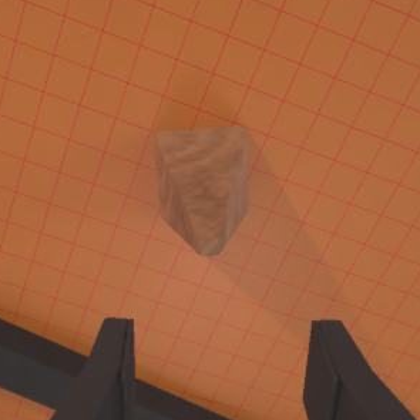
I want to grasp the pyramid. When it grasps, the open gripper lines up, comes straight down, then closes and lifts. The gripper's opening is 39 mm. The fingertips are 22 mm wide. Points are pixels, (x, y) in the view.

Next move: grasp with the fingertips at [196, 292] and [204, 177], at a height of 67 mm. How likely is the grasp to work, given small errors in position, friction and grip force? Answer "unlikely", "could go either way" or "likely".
could go either way
